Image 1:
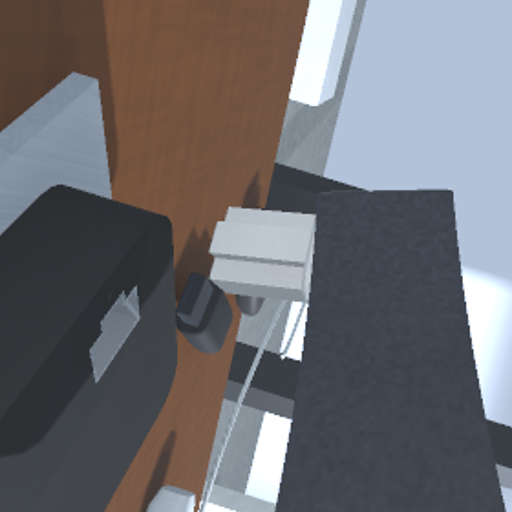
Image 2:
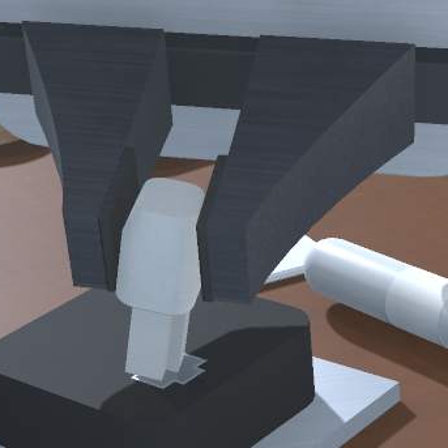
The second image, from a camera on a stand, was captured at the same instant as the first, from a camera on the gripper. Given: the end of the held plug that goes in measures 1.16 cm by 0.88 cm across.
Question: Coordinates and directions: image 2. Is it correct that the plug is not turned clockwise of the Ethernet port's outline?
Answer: Yes
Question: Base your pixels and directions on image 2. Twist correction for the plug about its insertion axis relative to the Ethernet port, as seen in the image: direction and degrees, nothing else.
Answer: clockwise 27°
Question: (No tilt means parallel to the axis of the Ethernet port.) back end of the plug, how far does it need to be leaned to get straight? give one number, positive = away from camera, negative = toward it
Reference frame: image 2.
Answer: +11°
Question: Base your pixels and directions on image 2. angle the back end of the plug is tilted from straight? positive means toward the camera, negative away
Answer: +11°
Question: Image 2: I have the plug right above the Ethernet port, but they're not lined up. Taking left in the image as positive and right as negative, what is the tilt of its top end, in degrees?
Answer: -11°
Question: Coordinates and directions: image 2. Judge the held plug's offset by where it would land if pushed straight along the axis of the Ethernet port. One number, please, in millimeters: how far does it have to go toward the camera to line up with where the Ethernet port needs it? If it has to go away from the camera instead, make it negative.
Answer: -16.4 mm
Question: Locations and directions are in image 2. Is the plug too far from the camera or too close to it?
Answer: Too close to the camera, by 16.4 mm.
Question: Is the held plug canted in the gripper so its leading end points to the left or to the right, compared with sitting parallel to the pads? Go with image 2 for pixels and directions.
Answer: left
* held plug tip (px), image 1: (226, 250)
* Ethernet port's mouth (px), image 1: (116, 333)
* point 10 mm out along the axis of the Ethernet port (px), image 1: (180, 353)
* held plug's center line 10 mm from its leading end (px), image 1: (288, 256)
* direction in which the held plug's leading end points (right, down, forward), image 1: [-0.97, -0.10, 0.21]
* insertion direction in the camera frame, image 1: [-0.96, -0.29, 0.03]
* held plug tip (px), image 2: (150, 358)
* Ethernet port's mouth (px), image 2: (169, 369)
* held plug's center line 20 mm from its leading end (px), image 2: (162, 264)
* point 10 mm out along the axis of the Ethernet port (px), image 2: (164, 321)
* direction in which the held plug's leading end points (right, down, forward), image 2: [-0.08, 0.89, 0.44]
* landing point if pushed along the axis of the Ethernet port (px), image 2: (156, 413)
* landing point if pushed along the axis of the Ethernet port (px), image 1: (158, 229)
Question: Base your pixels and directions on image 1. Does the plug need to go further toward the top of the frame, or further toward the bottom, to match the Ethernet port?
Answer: Further toward the bottom
